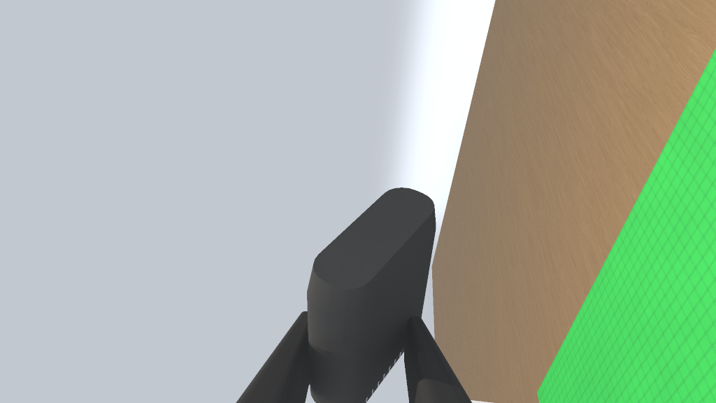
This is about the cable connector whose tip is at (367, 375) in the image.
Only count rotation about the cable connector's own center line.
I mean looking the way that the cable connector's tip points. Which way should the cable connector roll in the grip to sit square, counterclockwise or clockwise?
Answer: Counterclockwise

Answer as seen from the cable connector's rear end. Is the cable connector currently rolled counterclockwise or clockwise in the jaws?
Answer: Clockwise

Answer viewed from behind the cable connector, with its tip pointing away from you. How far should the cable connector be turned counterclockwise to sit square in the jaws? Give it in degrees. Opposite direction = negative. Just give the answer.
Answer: 32
